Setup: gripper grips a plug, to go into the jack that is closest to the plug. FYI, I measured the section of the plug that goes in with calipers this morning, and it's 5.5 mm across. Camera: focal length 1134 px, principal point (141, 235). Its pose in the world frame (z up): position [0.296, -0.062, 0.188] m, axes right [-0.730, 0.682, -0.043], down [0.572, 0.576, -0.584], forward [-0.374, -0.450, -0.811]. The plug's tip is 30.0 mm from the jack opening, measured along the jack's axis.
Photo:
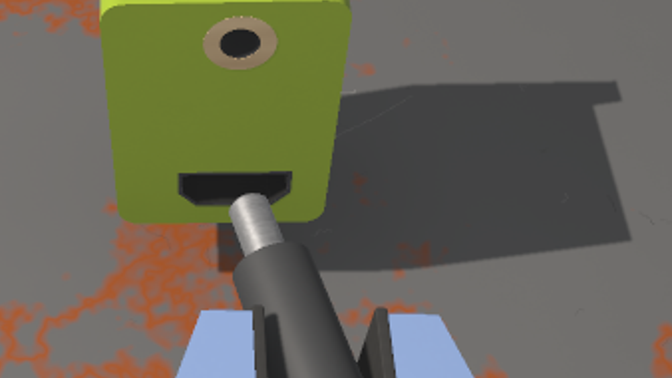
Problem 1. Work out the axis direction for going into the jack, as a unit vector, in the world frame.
[-0.70, -0.72, 0.00]

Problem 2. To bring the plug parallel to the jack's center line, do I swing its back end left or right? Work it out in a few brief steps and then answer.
Leading end at (246, 202)
20 mm back along its center line: (294, 324)
If it were straight, that would be at (252, 329)
The difference has a component of 41.7 px right
At about 8.05 px/mm, that's 41.7 / 8.05 = 5.2 mm
Its back end leans asin(5.2 / 20) = 15° that way, so its leading end points left
Answer: Left

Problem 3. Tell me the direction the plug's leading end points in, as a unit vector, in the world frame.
[-0.48, -0.87, 0.00]

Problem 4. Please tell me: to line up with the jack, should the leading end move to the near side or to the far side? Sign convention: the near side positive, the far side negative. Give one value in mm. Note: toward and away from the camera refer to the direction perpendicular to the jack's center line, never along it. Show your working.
Leading end at (246, 202), jack at (240, 43)
Gap along the axis ≈ 30.0 mm
Pushed straight in, it lands at (239, 44)
Its miss has a component of 0.4 px to the far side
Scale that way ≈ 4.78 px/mm
Offset = 0.4 / 4.78 = 0.1 mm
Answer: 0.1

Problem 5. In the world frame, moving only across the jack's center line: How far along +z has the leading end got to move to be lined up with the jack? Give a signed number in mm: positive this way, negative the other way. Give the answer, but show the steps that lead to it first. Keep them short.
Move right ≈ 0.1 mm, along [-0.72, 0.69, 0.06]
Move to the far side ≈ -0.1 mm, along [-0.04, 0.04, -1.00]
z: 0.1 × 0.06 + -0.1 × -1.0 = 0.1 mm
Answer: 0.1

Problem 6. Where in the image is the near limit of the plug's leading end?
(246, 194)

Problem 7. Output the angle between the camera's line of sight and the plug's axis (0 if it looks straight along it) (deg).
55

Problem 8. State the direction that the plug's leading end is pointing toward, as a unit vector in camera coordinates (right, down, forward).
[-0.24, -0.78, 0.58]

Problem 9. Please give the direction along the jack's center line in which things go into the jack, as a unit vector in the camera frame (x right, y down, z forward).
[0.02, -0.81, 0.58]

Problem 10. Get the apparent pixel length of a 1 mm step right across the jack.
6.7

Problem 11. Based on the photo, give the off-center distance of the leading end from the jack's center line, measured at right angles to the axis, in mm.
0.1
